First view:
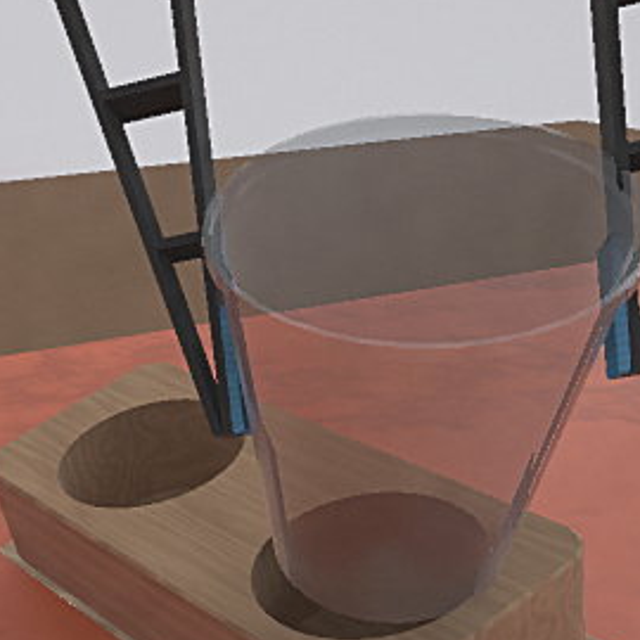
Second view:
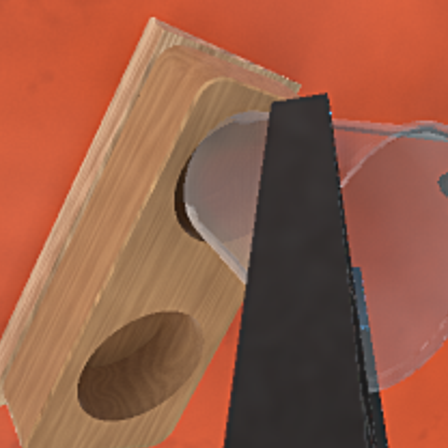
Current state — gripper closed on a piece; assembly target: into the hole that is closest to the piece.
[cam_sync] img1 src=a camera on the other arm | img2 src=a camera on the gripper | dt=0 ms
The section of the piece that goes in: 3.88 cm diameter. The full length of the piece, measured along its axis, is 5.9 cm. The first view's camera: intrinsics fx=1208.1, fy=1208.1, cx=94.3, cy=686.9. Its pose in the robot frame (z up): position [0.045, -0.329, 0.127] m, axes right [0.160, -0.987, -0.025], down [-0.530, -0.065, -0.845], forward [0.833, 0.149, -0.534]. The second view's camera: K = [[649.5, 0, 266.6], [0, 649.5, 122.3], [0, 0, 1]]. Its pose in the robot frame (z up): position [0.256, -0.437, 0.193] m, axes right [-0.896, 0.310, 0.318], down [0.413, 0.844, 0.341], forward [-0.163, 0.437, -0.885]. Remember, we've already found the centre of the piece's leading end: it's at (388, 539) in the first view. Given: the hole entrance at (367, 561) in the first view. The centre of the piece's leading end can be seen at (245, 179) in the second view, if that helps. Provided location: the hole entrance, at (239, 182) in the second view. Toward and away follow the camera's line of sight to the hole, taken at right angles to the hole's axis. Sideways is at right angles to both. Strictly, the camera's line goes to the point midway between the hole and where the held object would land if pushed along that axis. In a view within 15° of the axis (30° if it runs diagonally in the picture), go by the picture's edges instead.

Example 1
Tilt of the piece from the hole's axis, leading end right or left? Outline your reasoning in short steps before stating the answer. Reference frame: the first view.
Leading end at (388, 539)
50 mm back along its center line: (416, 278)
If it were straight, that would be at (351, 263)
The difference has a component of 61.3 px right
At about 7.33 px/mm, that's 61.3 / 7.33 = 8.4 mm
Its rear end leans asin(8.4 / 50) = 10° that way, so its leading end points left
Answer: Left

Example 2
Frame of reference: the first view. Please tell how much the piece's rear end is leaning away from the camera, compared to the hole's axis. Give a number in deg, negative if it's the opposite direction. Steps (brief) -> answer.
If it were straight, the piece would be seen about 54° from end-on
It's seen about 46° from end-on
Its rear end leans 54 - 46 = 8° towards the camera, so its leading end points away from the camera
Answer: -8
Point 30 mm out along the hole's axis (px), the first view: (345, 412)
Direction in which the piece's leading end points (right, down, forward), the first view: [0.11, 0.63, 0.77]
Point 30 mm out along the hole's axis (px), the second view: (300, 240)
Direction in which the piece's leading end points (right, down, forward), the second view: [-0.60, -0.22, 0.77]
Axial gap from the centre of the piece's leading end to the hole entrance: 4.3 mm
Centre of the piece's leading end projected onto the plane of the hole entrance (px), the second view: (237, 171)
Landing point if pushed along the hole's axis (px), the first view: (390, 559)

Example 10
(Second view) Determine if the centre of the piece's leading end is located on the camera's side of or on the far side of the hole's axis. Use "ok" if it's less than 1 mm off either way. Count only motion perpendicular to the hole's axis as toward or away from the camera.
Camera's side
